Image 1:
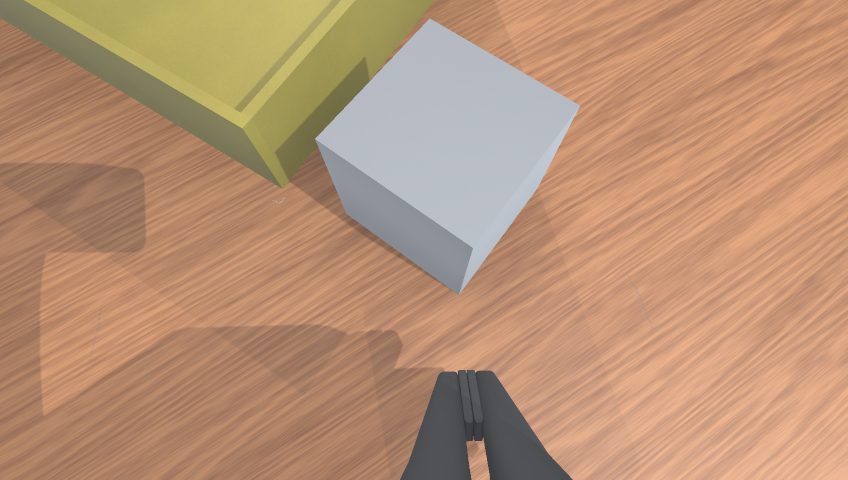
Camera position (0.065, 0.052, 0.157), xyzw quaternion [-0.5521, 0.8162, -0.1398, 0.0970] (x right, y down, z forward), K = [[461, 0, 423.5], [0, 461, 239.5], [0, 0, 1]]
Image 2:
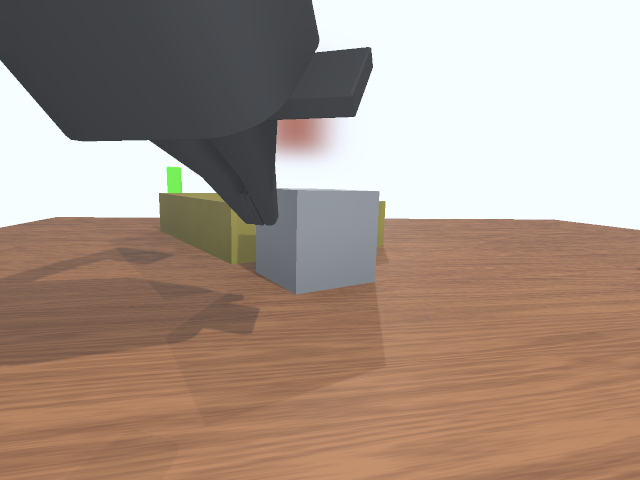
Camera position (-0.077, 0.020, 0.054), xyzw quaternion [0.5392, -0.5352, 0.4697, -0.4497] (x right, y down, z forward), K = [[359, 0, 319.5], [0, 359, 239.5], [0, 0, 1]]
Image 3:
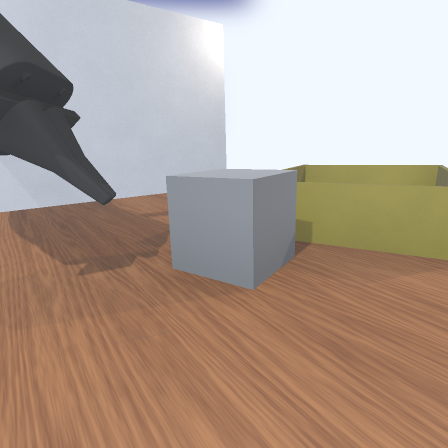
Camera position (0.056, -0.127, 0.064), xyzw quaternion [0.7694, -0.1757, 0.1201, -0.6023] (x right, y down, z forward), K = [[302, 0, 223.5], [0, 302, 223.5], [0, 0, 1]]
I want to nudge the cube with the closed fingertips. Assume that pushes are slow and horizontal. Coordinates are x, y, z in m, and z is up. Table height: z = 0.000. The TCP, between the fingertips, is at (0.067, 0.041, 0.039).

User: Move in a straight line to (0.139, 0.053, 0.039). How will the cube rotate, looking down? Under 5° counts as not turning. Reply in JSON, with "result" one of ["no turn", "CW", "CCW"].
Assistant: {"result": "CW"}

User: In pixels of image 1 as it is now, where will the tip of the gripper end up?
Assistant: (330, 155)

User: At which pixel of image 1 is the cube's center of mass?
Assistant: (445, 167)

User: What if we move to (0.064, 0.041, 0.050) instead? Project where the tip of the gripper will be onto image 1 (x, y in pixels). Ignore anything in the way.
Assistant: (474, 387)

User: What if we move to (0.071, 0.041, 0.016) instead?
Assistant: (454, 370)
